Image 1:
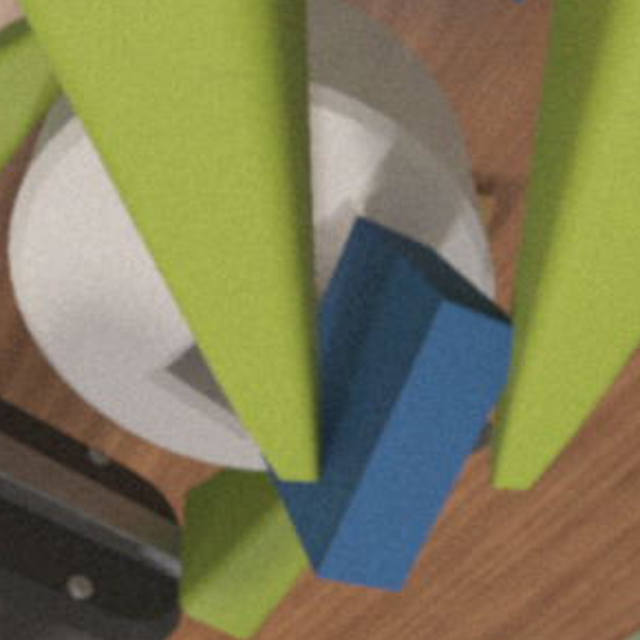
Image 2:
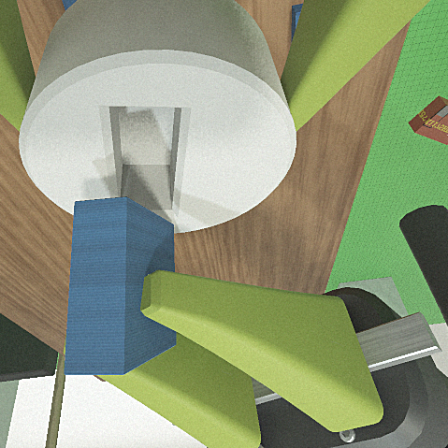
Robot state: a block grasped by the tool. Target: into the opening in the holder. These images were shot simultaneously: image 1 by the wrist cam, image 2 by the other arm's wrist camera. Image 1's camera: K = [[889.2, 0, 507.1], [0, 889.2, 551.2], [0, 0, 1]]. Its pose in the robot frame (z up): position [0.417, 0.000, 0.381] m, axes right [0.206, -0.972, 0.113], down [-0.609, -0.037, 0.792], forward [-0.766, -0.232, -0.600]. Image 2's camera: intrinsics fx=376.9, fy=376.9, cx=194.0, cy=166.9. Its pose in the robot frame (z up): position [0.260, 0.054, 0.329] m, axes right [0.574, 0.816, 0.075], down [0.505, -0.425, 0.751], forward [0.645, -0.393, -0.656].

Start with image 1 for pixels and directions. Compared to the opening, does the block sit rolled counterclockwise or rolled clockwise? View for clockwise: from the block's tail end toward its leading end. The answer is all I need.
Counterclockwise
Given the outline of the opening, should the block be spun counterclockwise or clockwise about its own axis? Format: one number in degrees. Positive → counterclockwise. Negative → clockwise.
-19
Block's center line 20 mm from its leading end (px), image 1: (382, 407)
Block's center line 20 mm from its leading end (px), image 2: (131, 290)
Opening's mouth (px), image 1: (292, 332)
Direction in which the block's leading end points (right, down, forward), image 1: [-0.41, -0.55, 0.73]
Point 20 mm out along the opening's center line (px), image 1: (291, 415)
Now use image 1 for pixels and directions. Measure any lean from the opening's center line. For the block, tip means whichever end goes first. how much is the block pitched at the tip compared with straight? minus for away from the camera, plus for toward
-16°
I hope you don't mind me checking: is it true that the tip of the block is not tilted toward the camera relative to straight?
Yes
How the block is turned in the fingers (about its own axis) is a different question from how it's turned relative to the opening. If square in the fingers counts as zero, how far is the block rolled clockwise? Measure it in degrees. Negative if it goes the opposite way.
23
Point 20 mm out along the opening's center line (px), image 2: (144, 237)
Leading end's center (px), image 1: (343, 351)
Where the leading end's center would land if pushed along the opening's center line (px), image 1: (341, 317)
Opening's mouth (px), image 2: (145, 172)
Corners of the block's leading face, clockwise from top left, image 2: (74, 201), (126, 196), (173, 223), (136, 226)
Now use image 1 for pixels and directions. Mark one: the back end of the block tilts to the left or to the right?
right
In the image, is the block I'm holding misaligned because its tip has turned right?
No
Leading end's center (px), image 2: (132, 214)
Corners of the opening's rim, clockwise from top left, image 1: (162, 377), (351, 212), (427, 284), (243, 429)
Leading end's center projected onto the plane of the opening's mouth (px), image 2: (133, 188)
